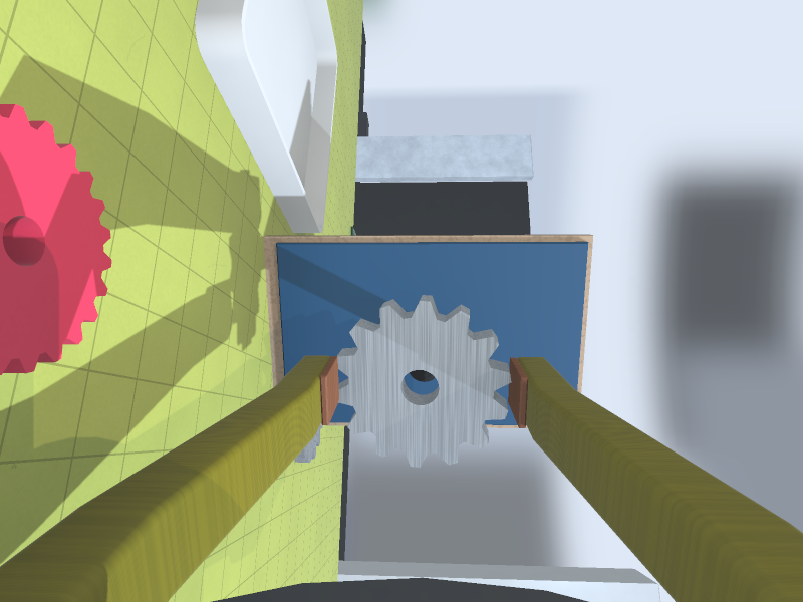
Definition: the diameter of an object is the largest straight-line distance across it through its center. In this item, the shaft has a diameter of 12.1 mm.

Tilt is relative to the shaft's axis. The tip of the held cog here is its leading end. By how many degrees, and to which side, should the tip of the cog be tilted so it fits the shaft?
5° to the left
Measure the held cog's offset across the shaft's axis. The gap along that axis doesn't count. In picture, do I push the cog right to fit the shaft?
Yes
